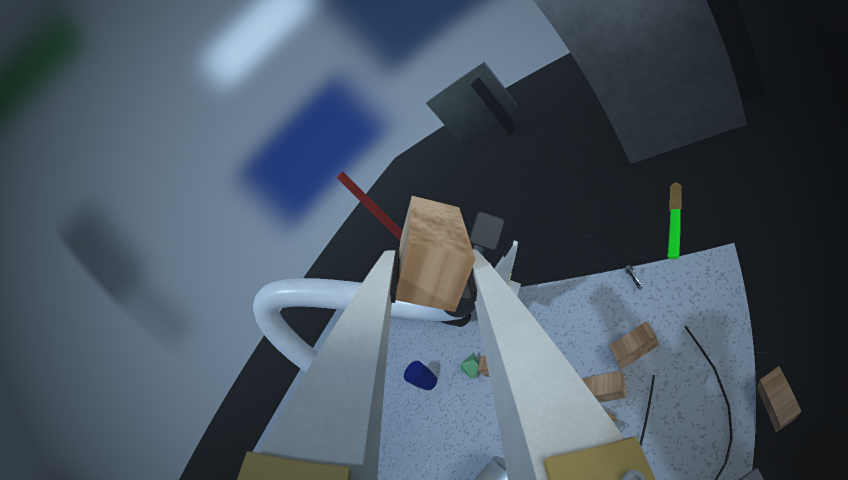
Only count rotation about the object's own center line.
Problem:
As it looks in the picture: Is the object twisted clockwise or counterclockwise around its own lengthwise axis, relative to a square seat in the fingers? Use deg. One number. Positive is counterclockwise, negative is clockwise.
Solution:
-15
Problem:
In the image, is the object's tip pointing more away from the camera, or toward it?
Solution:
Away
